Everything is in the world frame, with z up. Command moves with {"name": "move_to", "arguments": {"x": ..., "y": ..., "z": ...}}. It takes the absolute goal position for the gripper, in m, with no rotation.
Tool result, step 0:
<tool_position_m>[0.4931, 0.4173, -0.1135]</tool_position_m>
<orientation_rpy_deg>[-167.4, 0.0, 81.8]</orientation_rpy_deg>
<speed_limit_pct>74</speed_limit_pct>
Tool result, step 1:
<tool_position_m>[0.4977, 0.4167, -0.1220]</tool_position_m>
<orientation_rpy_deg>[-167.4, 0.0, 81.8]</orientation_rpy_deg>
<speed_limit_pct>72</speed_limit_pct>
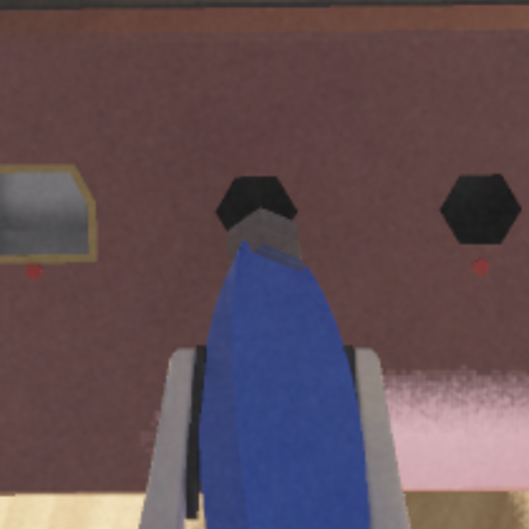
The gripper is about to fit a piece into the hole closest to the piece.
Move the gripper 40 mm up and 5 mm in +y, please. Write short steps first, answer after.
Now at [0.4977, 0.4167, -0.1220]
Move by [0.0000, 0.0050, 0.0400]
x: 0.4977 + 0.0000 = 0.4977
y: 0.4167 + 0.0050 = 0.4217
z: -0.1220 + 0.0400 = -0.0820
=> {"name": "move_to", "arguments": {"x": 0.4977, "y": 0.4217, "z": -0.0820}}
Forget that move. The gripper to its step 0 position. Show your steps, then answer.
Now at [0.4977, 0.4167, -0.1220]
Move by [-0.0046, 0.0006, 0.0085]
x: 0.4977 - 0.0046 = 0.4931
y: 0.4167 + 0.0006 = 0.4173
z: -0.1220 + 0.0085 = -0.1135
=> {"name": "move_to", "arguments": {"x": 0.4931, "y": 0.4173, "z": -0.1135}}
